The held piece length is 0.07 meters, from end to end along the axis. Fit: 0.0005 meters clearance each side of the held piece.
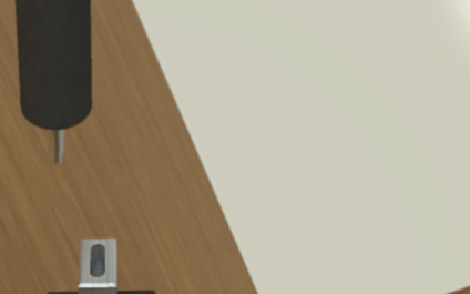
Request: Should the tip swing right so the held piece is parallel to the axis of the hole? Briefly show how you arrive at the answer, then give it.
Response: Tip at [58, 151]
10 mm back along its center line: [55, 78]
If it were straight, that would be at [50, 78]
The difference has a component of 5.3 px right
At about 8.14 px/mm, that's 5.3 / 8.14 = 0.7 mm
Its back end leans asin(0.7 / 10) = 4° that way, so its tip points left
Answer: yes

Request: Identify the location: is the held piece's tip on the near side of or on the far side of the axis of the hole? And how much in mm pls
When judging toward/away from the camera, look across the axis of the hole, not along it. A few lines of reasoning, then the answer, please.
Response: Tip at [58, 151], hole at [97, 260]
Gap along the axis ≈ 16.6 mm
Pushed straight in, it lands at [67, 245]
Its miss has a component of 17.1 px to the far side
Scale that way ≈ 4.21 px/mm
Offset = 17.1 / 4.21 = 4.1 mm
Answer: 4.1 mm to the far side

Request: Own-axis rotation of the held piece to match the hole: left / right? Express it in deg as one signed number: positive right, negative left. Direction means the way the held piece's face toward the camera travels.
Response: 0
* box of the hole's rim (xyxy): [89, 244, 105, 277]
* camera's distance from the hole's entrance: 8.9 cm
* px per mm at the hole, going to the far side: 4.3
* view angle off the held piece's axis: 59°
